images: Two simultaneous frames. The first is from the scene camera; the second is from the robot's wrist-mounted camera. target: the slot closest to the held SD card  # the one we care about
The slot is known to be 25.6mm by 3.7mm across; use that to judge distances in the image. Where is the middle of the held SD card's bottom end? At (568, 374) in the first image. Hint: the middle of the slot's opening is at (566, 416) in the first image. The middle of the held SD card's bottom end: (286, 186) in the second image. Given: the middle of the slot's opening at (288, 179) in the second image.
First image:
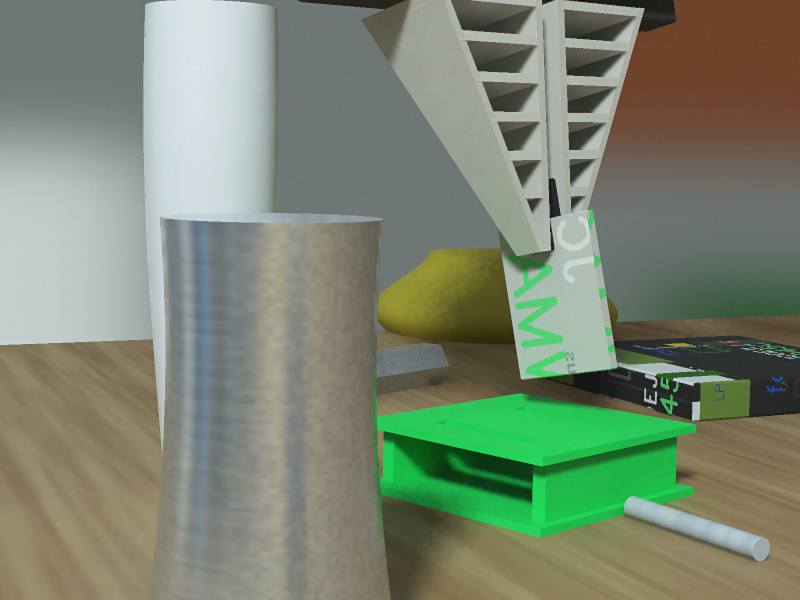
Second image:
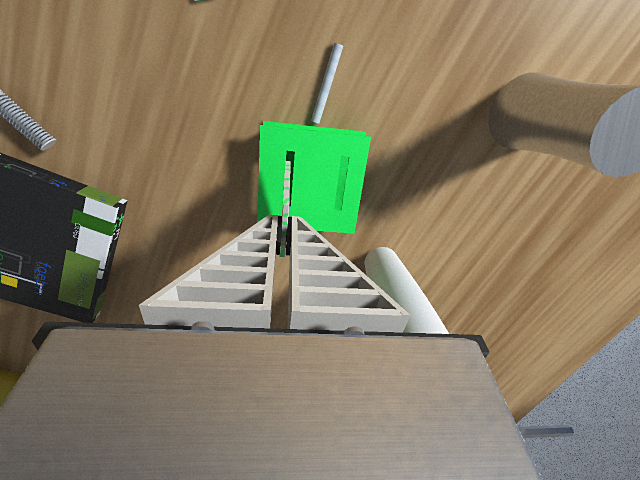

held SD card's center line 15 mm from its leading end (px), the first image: (556, 301)
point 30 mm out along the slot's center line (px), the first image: (570, 269)
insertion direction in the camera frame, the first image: [-0.02, 0.99, 0.10]
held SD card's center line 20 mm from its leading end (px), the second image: (284, 213)
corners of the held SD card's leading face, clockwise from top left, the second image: (285, 160), (290, 161), (286, 209), (282, 209)
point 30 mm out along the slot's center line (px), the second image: (286, 203)
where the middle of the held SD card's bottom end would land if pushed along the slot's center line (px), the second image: (286, 180)
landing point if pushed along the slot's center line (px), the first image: (566, 415)

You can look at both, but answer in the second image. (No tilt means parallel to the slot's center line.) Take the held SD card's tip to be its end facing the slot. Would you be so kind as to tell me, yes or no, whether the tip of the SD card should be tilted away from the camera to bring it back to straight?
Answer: Yes

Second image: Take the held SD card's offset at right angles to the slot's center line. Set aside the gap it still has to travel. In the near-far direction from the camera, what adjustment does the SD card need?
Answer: Move it nearer the camera.

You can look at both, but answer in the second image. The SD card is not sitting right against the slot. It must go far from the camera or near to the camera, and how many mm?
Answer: Near to the camera, by 0.7 mm.

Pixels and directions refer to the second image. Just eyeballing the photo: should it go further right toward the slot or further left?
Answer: It should go further right.

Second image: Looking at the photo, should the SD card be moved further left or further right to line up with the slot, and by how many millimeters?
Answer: Further right, 0.8 mm

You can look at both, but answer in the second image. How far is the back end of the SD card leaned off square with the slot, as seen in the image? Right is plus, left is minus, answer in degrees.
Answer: 2°

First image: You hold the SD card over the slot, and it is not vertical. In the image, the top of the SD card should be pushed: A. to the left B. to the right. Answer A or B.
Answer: B

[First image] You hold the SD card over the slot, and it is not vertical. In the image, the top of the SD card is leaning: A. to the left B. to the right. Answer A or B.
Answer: A
